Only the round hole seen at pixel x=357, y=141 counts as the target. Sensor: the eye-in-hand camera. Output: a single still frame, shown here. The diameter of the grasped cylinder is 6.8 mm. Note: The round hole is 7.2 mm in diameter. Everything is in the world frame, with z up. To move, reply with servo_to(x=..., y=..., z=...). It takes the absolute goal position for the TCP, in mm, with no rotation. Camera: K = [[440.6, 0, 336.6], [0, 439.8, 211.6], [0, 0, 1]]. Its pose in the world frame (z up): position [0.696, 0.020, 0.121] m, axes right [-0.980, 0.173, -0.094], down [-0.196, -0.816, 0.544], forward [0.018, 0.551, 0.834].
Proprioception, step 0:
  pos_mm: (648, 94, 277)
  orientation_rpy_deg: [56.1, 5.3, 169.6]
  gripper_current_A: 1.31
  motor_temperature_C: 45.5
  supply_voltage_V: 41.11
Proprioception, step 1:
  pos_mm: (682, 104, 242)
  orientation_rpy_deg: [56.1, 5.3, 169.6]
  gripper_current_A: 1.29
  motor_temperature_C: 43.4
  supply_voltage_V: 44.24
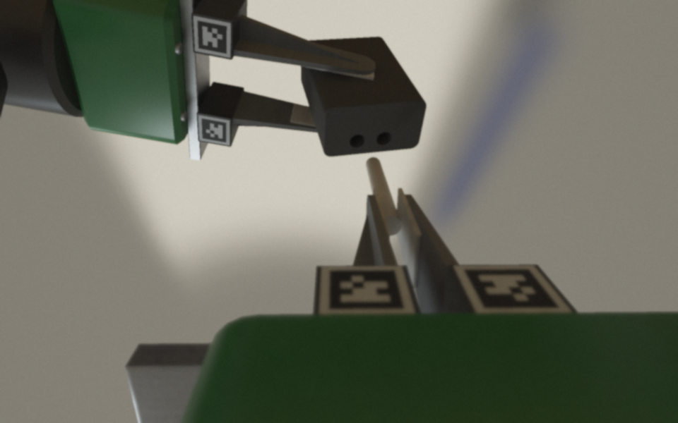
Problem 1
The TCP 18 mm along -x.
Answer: servo_to(x=664, y=104, z=242)
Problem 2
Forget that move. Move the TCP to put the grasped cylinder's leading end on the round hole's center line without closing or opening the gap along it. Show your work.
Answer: Now at (682, 104, 242)
Move by (5, -1, -6)
x: 682 + 5 = 687
y: 104 - 1 = 103
z: 242 - 6 = 236
Answer: servo_to(x=687, y=103, z=236)
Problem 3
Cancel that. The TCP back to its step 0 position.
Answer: servo_to(x=648, y=94, z=277)
